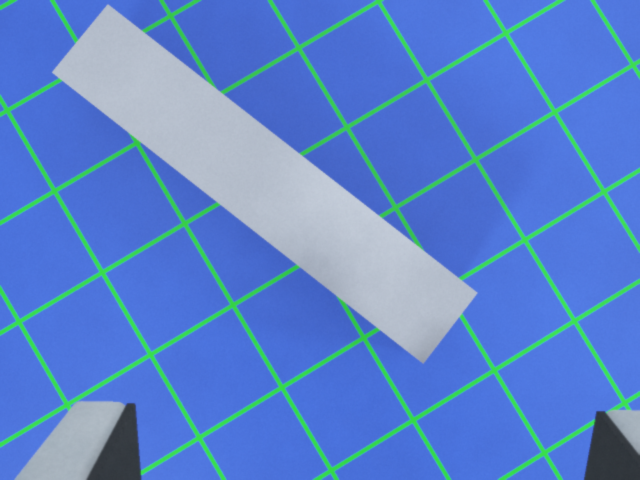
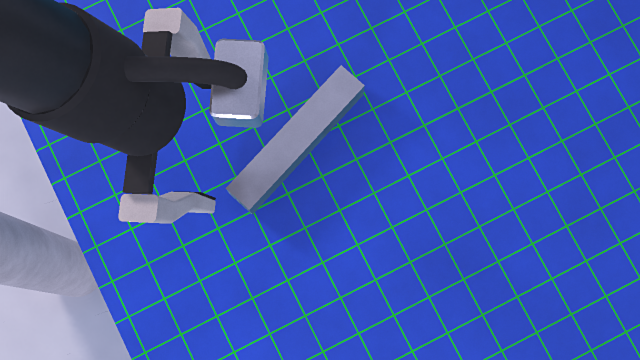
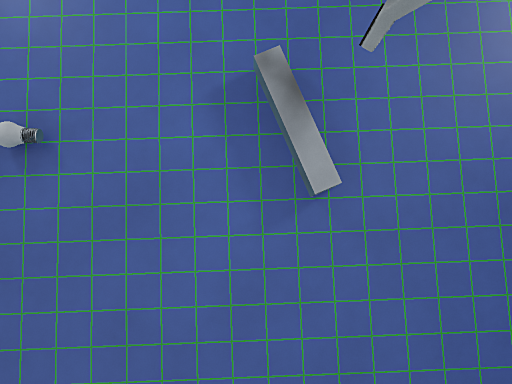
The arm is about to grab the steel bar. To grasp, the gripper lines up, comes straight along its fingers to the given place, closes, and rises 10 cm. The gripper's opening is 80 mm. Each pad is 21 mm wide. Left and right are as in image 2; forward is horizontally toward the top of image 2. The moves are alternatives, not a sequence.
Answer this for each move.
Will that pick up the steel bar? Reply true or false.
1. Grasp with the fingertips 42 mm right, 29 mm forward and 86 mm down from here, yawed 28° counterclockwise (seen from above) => false
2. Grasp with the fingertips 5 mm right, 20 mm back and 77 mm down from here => false
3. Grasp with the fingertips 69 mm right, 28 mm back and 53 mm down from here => false
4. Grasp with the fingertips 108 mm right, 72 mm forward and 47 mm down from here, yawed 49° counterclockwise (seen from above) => false
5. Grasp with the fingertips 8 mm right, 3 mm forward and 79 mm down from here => false
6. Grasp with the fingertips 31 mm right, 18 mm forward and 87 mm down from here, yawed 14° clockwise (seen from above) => false
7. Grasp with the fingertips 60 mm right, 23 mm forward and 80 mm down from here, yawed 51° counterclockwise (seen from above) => true
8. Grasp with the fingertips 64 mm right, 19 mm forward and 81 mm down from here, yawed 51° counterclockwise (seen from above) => true
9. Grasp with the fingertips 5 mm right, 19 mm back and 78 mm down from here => false
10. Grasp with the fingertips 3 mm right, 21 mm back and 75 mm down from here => false
